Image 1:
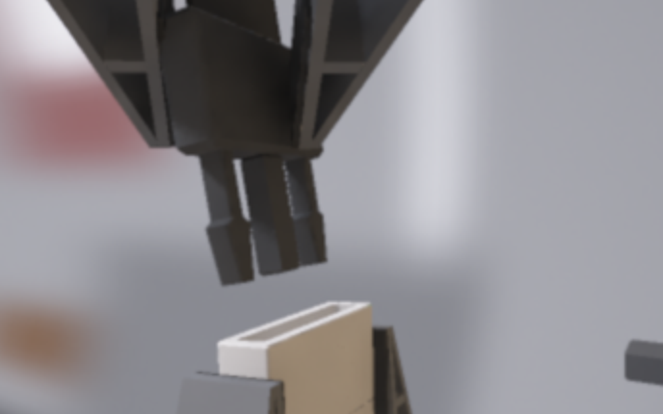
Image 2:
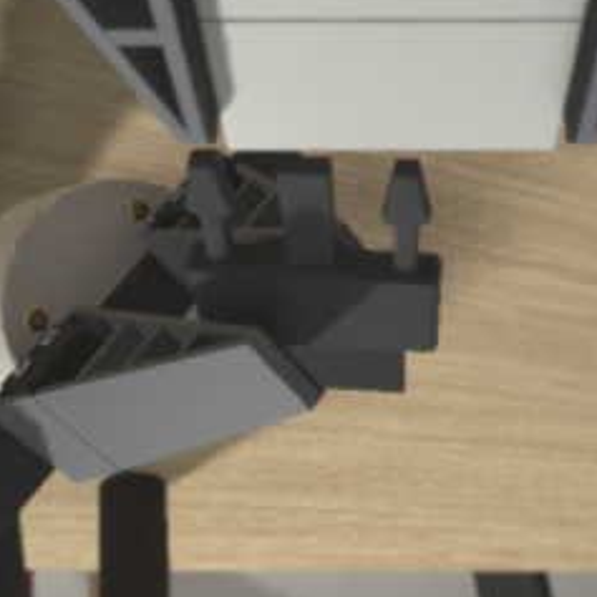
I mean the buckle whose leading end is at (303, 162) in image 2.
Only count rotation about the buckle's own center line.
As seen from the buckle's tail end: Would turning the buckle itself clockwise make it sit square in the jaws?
no
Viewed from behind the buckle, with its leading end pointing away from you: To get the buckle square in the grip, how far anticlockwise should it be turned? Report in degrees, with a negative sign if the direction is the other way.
29
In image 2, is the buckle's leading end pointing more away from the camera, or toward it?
toward
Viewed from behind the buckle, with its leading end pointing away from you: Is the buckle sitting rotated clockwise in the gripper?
yes
